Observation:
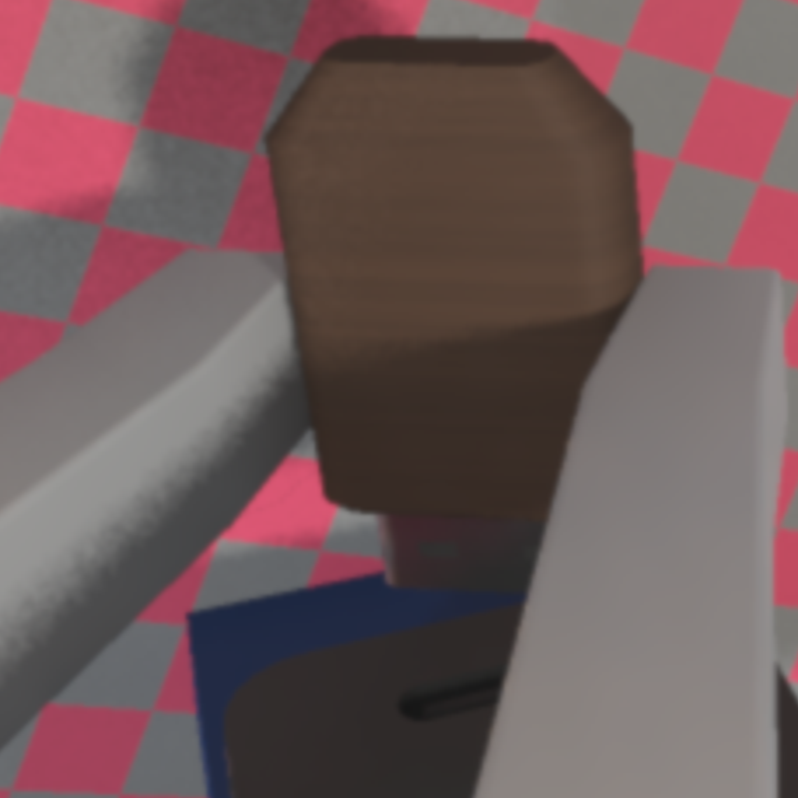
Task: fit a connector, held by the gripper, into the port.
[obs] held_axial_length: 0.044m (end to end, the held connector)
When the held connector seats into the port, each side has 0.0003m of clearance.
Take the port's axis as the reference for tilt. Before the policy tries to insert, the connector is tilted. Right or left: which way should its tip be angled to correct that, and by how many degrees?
Left, 4.1 degrees
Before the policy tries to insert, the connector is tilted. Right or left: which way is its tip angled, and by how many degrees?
Right, 4.1 degrees
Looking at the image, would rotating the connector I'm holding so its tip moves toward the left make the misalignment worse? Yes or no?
No
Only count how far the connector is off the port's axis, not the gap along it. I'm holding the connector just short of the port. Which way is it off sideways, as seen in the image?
Left.
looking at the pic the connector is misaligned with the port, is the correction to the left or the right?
to the right
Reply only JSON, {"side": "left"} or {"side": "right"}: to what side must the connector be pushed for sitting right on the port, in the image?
{"side": "right"}
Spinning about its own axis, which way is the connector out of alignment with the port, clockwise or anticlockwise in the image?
It's out clockwise.
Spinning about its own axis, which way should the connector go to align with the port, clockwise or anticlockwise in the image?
It should go anticlockwise.
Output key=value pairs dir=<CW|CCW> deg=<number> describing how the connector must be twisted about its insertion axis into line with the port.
dir=CCW deg=31.2
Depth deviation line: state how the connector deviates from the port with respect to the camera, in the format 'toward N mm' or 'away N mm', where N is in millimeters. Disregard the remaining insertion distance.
toward 1.2 mm
